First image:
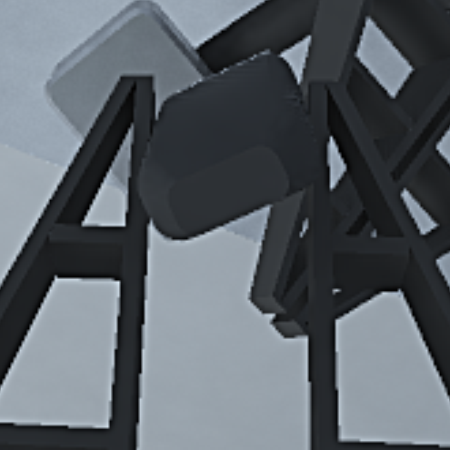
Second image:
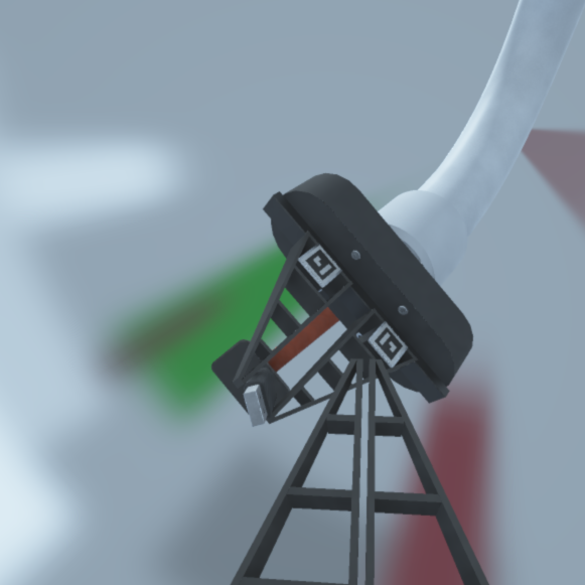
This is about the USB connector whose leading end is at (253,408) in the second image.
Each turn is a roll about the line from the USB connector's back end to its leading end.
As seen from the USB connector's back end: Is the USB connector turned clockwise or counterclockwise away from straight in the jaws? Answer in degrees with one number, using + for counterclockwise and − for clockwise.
+26
